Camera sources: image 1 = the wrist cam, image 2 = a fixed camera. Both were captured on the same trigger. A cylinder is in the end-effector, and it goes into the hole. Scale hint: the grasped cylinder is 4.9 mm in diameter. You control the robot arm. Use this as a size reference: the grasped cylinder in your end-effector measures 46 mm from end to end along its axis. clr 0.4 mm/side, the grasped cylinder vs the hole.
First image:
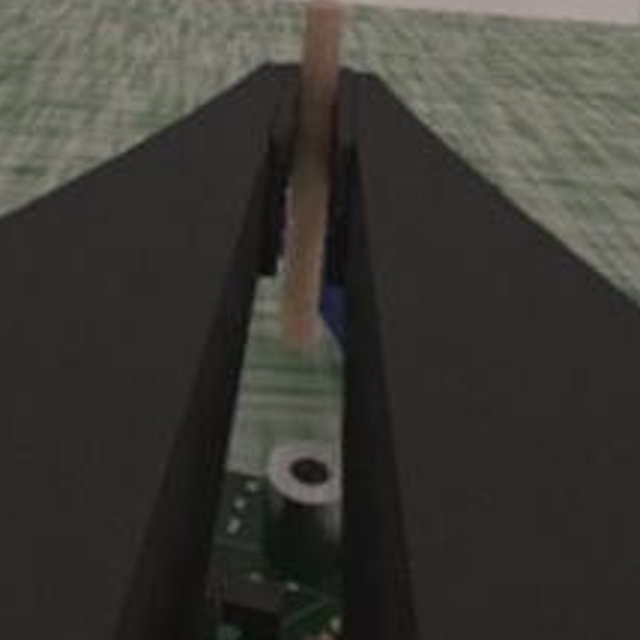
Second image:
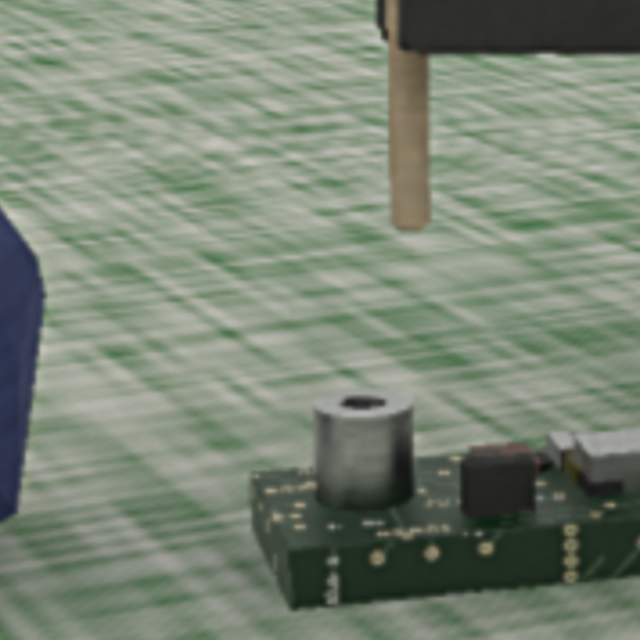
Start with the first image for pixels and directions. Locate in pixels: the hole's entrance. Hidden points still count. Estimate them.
(310, 470)
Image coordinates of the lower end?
(295, 340)
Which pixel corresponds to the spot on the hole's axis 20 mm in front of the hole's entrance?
(322, 334)
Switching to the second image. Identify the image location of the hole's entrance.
(363, 402)
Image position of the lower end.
(410, 229)
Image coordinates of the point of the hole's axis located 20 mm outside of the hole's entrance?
(361, 239)
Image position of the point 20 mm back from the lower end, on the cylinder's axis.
(408, 63)
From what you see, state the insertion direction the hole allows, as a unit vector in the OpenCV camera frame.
[0.00, 0.99, 0.13]
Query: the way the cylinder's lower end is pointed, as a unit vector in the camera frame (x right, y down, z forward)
[0.00, 0.99, 0.13]
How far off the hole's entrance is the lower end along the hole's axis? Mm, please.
21.6 mm
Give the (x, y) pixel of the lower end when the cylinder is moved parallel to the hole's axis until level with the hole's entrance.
(412, 405)
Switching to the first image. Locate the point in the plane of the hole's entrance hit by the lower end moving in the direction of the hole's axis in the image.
(281, 492)
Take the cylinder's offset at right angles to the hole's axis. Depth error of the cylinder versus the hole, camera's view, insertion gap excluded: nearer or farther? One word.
nearer
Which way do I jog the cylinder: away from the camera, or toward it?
away
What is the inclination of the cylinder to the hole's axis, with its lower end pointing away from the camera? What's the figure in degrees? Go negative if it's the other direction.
0.0
